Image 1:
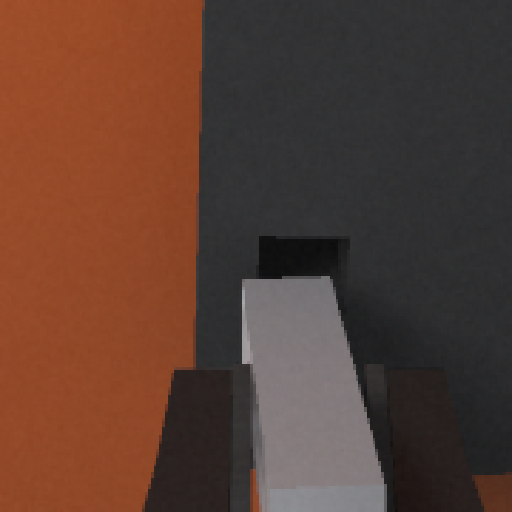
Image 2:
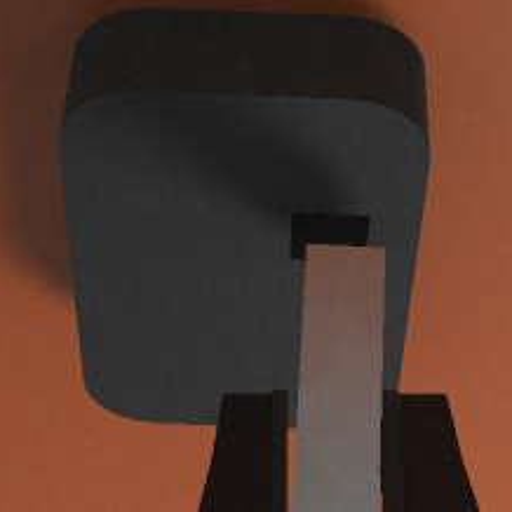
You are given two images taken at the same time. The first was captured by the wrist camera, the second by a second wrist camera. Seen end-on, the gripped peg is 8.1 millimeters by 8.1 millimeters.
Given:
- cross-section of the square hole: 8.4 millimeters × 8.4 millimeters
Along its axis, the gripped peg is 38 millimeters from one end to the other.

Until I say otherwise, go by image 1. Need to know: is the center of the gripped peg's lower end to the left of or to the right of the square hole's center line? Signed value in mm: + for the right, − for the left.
-1.8
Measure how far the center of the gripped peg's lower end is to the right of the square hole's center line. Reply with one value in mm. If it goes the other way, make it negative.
-1.8
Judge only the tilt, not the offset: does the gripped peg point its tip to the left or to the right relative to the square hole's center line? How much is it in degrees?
3° left
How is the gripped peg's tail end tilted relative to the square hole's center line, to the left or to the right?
right
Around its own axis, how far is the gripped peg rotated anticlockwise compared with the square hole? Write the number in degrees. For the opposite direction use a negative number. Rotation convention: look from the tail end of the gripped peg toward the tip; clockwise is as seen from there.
+2
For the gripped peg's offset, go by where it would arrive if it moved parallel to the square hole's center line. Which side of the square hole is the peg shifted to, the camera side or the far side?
The far side, 1.7 mm.
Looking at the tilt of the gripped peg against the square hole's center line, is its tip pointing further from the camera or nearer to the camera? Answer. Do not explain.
further
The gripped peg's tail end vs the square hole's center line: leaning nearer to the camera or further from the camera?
nearer
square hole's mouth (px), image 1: x=302, y=275
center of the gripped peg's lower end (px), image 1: x=286, y=321
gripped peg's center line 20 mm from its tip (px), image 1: x=305, y=423
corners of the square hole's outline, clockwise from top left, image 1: x=259, y=236, x=349, y=237, x=345, y=314, x=256, y=313
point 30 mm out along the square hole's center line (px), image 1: x=322, y=510
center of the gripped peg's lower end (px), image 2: x=345, y=260
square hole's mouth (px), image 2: x=329, y=238
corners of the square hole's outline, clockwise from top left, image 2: x=291, y=212, x=370, y=215, x=365, y=262, x=289, y=259
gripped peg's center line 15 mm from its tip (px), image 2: x=339, y=405
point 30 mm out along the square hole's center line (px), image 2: x=326, y=505
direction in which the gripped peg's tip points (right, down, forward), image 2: [0.06, -0.81, 0.59]
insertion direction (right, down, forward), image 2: [0.03, -0.65, 0.76]
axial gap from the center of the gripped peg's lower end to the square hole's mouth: 4.2 mm
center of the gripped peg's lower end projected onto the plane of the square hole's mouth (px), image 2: x=345, y=228
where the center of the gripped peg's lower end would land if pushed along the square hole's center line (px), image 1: x=284, y=292
